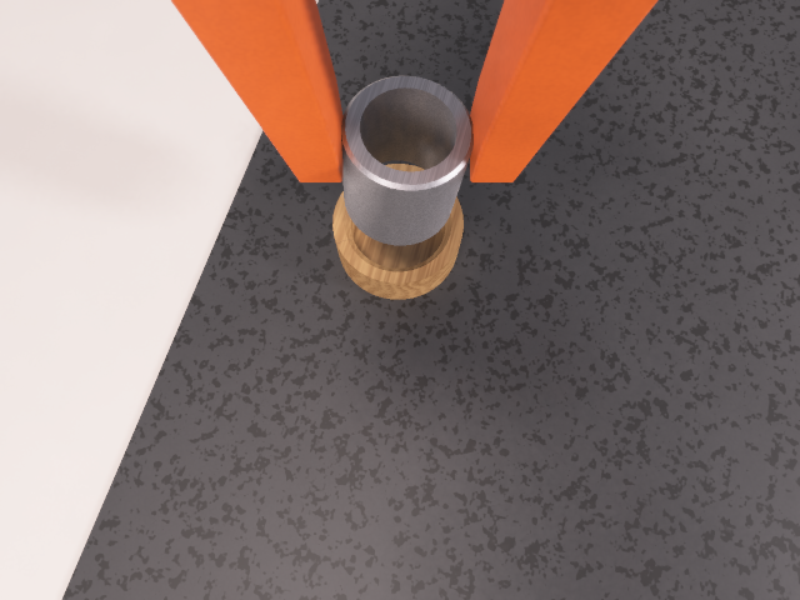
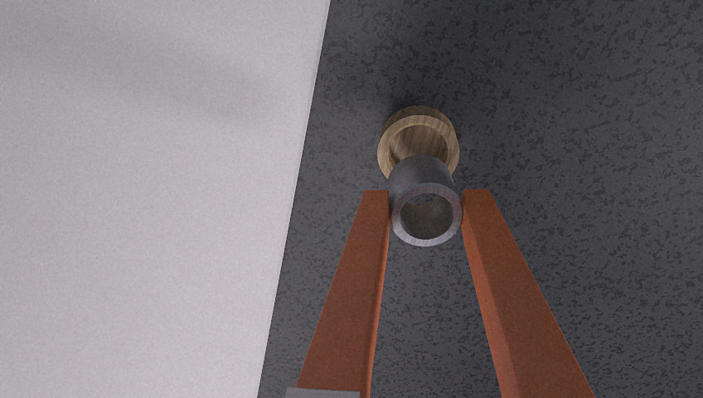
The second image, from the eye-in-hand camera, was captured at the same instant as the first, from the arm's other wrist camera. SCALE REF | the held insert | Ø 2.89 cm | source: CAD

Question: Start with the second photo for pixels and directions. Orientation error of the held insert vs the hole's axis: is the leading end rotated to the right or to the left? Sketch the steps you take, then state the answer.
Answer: Leading end at [419, 184]
20 mm back along its center line: [424, 205]
If it were straight, that would be at [420, 206]
The difference has a component of 3.4 px to the right
At about 2.48 px/mm, that's 3.4 / 2.48 = 1.4 mm
Its tail end leans asin(1.4 / 20) = 4° that way, so its leading end points to the left
Answer: Left

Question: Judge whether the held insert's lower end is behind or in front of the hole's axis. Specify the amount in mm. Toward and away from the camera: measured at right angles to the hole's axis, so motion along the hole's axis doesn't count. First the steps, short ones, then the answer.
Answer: The second photo: leading end at [419, 184], hole at [417, 154]
The first photo: leading end at [398, 195], hole at [398, 221]
Let g be the gap along the axis, d the offset away from the second photo's camera, and s the offset to the right in the second photo
s ≈ -0.1 mm
In the second photo it looks 13.3 mm out along the axis: 0.39 g + 0.92 d = 13.3
In the first photo it looks 6.9 mm out along the axis: 0.43 g - 0.9 d + 0.07 s = 6.9
Solving: g = 24.5 mm, d = 4.1 mm
Answer: 4.1 mm behind

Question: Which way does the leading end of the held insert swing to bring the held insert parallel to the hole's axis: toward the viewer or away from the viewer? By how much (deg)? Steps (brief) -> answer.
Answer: Leading end at [419, 184]
20 mm back along its center line: [424, 205]
If it were straight, that would be at [420, 206]
The difference has a component of 0.3 px toward the viewer
At about 2.13 px/mm, that's 0.3 / 2.13 = 0.1 mm
Its tail end leans asin(0.1 / 20) = 0° that way
Answer: 0°

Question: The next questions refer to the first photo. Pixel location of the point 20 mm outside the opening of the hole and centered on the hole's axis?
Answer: [398, 189]

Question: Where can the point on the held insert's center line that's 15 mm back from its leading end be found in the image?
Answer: [403, 164]

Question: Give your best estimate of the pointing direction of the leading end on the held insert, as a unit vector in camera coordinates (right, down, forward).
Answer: [-0.07, 0.30, 0.95]

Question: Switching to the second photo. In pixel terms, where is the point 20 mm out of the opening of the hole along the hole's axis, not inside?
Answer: [418, 171]

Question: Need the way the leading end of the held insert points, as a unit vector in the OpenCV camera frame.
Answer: [0.04, -0.48, 0.88]

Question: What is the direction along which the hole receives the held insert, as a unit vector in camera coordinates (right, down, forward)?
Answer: [0.11, -0.49, 0.86]

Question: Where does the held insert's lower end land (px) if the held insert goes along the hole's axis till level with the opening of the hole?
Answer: [418, 162]

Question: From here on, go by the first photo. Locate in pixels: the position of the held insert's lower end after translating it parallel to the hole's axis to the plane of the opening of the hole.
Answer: [398, 233]

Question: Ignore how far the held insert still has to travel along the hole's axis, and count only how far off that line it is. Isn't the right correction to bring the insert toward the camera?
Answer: No
